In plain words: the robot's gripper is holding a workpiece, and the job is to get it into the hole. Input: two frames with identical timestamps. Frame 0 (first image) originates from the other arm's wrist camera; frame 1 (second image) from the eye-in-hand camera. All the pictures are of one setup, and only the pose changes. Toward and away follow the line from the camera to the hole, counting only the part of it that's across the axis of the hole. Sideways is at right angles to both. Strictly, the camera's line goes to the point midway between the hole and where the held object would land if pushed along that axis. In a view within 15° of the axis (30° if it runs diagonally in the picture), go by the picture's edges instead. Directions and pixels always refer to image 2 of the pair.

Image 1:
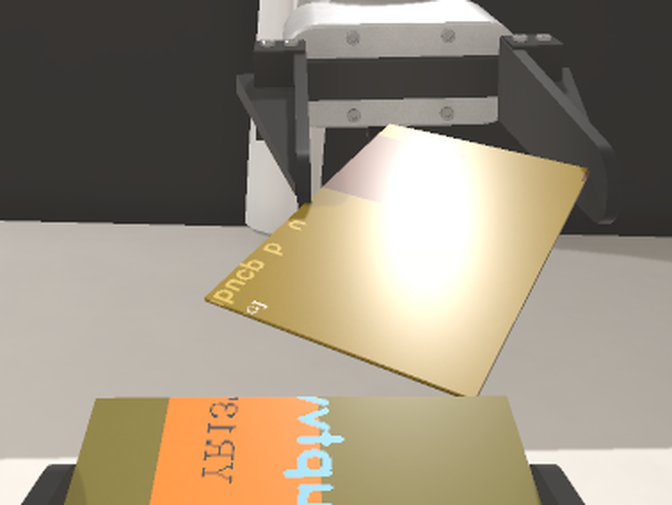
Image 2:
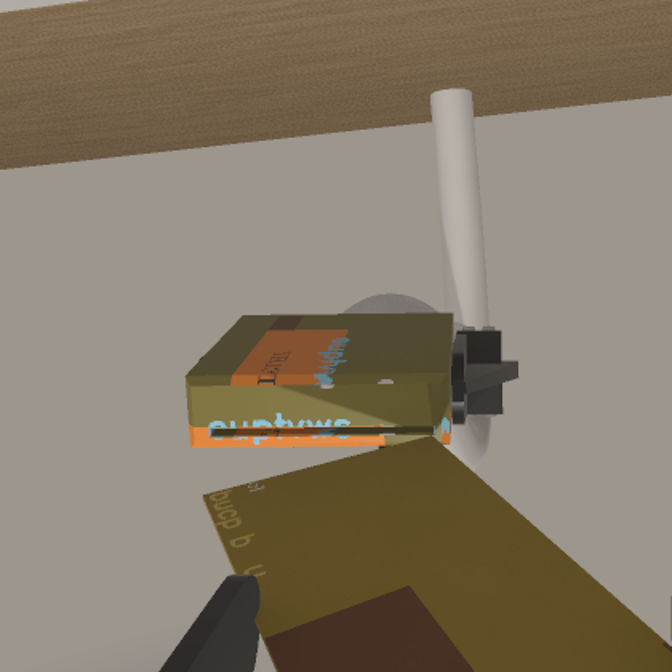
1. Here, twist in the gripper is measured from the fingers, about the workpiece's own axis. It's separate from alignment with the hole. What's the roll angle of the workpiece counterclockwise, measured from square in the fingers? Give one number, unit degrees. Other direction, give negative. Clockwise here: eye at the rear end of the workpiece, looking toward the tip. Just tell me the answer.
0
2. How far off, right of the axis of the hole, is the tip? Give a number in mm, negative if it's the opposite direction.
3.7
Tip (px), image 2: (325, 464)

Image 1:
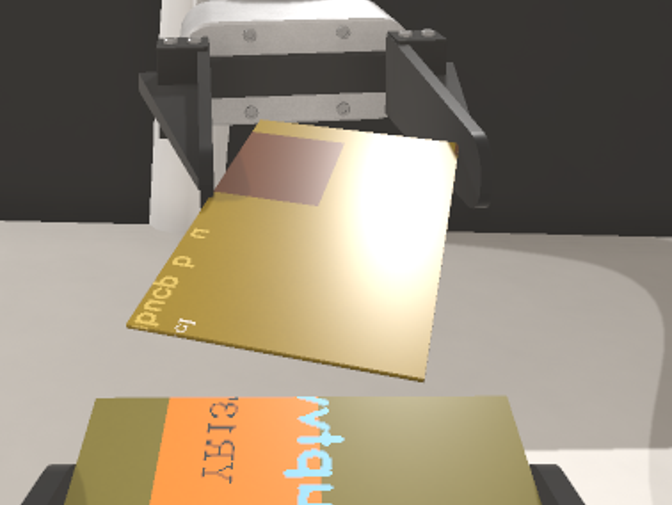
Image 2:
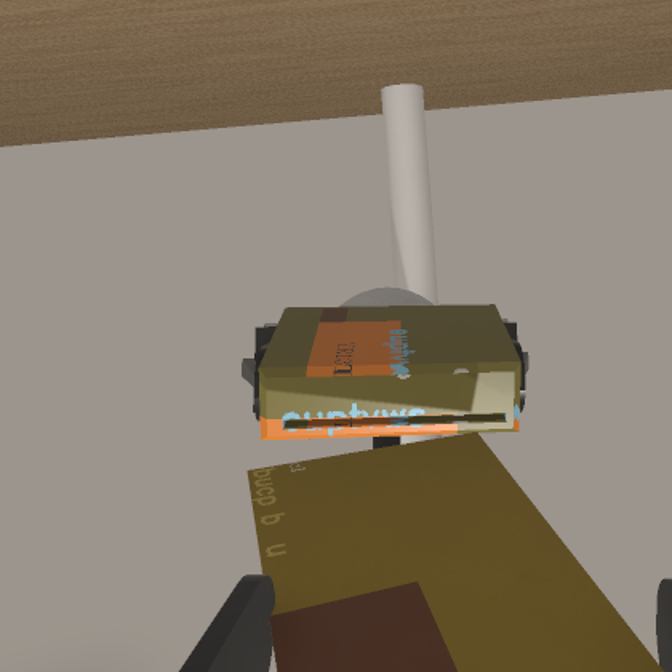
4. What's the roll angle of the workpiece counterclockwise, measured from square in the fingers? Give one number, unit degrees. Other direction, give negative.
0
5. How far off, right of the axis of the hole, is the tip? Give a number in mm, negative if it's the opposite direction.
-6.7
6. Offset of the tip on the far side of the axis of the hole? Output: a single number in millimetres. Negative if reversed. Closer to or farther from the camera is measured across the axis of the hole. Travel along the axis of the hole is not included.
1.6
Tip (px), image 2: (368, 451)

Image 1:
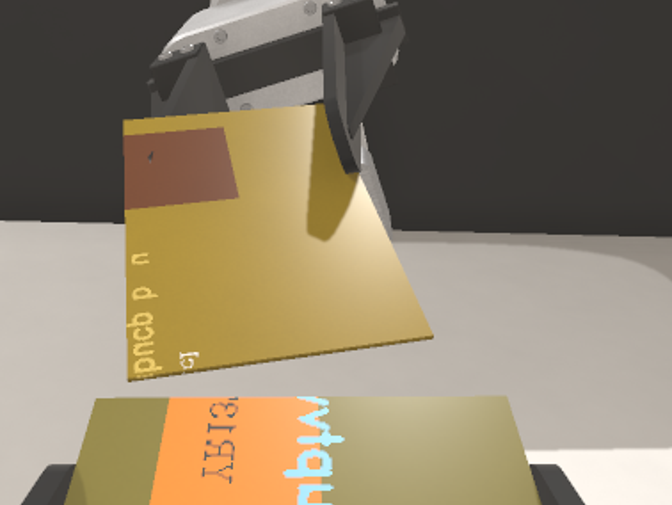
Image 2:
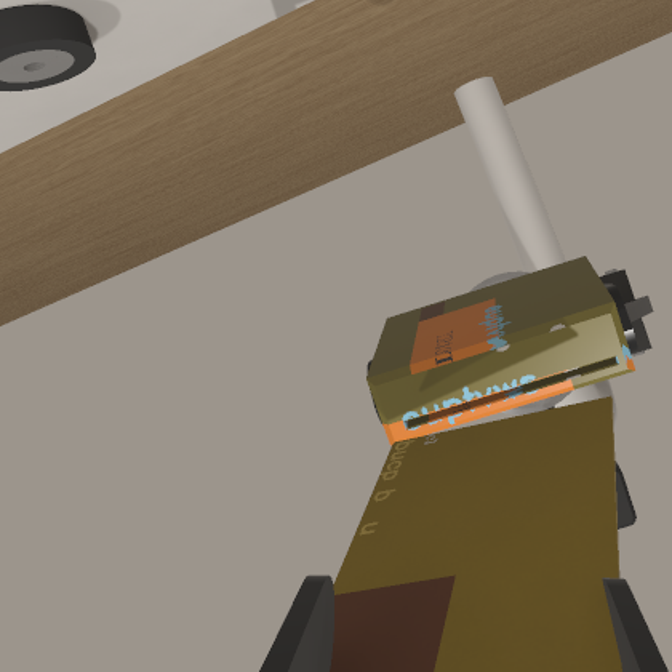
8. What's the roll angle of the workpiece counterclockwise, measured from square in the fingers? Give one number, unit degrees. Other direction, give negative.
20
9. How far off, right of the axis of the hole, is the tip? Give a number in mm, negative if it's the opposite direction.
-3.4
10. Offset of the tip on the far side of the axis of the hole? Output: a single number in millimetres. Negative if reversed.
1.7
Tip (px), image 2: (499, 421)
